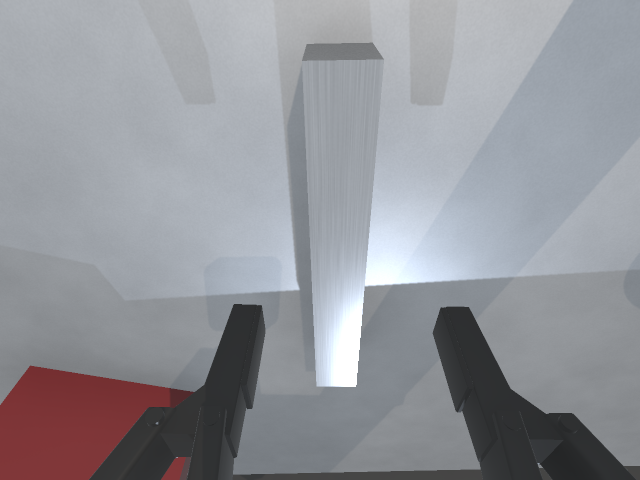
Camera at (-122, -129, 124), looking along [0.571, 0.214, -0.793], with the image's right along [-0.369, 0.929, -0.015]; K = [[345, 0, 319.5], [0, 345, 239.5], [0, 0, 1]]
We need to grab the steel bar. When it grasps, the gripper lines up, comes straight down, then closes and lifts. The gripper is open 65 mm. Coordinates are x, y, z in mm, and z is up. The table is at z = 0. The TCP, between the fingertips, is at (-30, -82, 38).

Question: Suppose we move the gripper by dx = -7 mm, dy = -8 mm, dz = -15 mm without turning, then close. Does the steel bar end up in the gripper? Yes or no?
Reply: Yes

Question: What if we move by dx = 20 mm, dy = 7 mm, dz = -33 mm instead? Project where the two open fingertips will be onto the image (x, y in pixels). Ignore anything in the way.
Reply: (276, 293) and (408, 294)

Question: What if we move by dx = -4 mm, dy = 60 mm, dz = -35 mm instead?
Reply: (393, 287) and (526, 288)
